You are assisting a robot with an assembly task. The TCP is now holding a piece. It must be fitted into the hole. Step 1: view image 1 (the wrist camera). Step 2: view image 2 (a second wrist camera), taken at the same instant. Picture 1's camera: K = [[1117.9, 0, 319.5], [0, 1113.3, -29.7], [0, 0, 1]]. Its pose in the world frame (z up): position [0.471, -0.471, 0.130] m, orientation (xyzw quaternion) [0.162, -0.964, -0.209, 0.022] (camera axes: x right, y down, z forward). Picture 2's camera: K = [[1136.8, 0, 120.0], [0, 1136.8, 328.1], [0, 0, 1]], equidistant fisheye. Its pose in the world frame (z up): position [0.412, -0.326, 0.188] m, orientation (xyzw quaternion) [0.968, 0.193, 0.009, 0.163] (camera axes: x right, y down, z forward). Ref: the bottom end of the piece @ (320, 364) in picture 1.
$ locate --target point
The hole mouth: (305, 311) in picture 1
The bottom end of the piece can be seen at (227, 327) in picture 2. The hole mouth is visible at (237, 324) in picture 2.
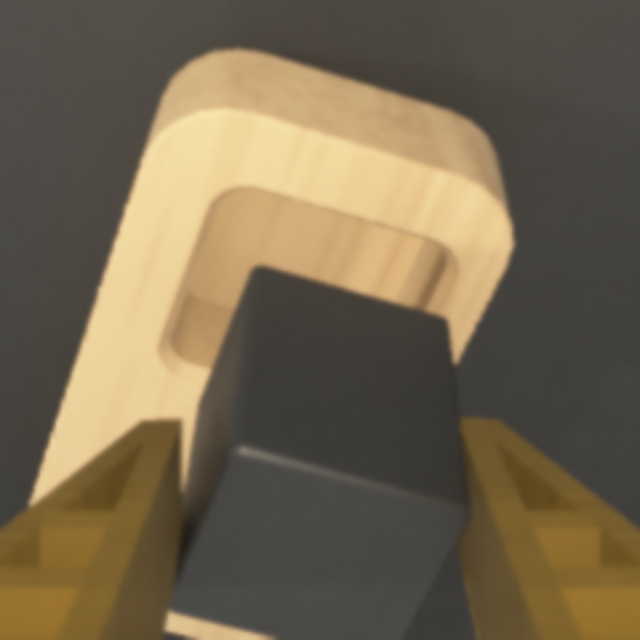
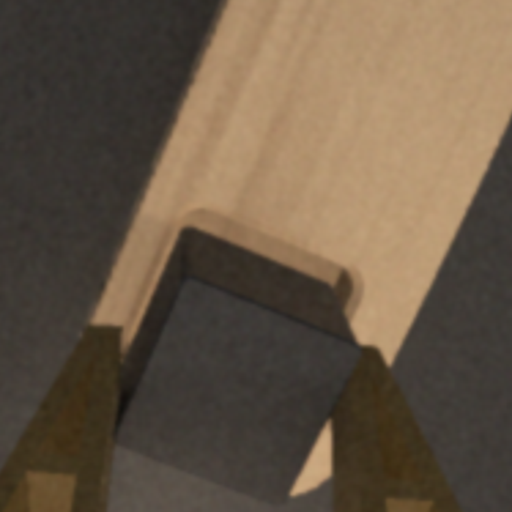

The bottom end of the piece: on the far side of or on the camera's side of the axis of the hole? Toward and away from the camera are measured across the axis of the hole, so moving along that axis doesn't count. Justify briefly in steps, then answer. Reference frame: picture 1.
Picture 1: leading end at (320, 364), hole at (305, 311)
Picture 2: leading end at (227, 327), hole at (237, 324)
Let g be the gap along the axis, d the offset away from picture 1's camera, and s the offset to the right in picture 1
s ≈ 2.3 mm
In picture 1 it looks 6.1 mm out along the axis: 0.66 g + 0.75 d - 0.01 s = 6.1
In picture 2 it looks 0.2 mm out along the axis: 0.32 g - 0.91 d - 0.27 s = 0.2
Solving: g = 7.4 mm, d = 1.7 mm
=> Far side
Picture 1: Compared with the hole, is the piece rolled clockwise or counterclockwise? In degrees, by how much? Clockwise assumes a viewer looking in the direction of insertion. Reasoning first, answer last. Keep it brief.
Across its leading end, its midline runs from (226, 337) to (412, 389)
Matched to the hole, that would run from (226, 337) to (412, 389)
So it's rolled about 0°
=> 0°
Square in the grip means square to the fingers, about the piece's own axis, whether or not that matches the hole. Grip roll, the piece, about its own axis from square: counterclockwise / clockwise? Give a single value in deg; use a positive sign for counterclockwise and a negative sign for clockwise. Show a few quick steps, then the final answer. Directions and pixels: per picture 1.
Across its leading end, its midline runs from (226, 337) to (412, 389)
Square in the fingers, that would run from (222, 362) to (419, 365)
So it's rolled about 19° clockwise
=> -19
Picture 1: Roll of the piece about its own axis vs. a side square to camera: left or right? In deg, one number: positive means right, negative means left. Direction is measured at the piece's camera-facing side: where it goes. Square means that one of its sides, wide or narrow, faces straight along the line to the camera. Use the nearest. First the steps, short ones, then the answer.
Across its leading end, its midline runs from (226, 337) to (412, 389)
Square to the camera, that would run from (222, 360) to (419, 367)
So it's rolled about 17° right
=> 17
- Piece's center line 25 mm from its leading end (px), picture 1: (314, 538)
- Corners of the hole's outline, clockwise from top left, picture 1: (227, 188), (457, 255), (374, 423), (161, 364)
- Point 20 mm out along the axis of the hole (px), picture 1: (298, 432)
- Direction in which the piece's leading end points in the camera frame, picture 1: [0.03, -0.41, 0.91]
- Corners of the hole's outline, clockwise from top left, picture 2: (187, 202), (363, 276), (283, 438), (114, 371)
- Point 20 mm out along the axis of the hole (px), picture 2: (245, 368)
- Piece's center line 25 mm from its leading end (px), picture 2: (235, 387)
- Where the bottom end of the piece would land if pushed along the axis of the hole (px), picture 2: (225, 312)
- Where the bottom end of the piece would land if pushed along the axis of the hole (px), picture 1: (322, 322)
